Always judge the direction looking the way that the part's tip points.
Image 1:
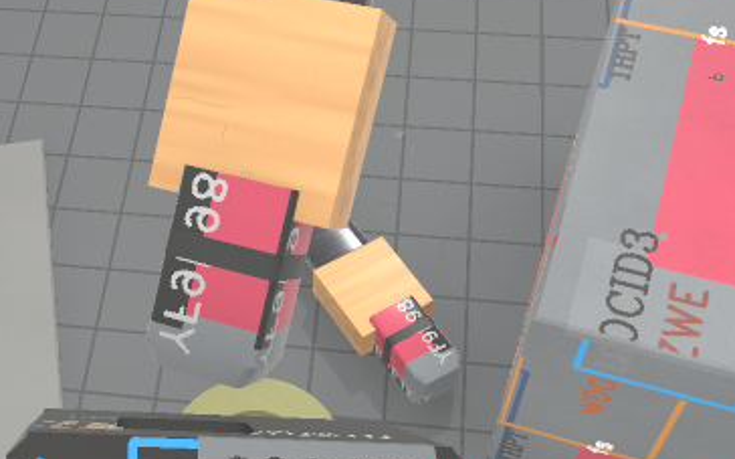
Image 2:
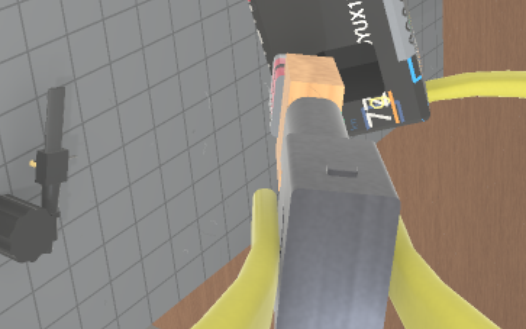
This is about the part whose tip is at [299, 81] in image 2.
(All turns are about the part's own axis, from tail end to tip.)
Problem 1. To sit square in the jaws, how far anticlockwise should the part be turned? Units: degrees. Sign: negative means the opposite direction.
3
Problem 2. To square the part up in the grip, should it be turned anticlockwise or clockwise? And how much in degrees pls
anticlockwise, 3 degrees
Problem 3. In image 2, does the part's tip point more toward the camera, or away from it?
away
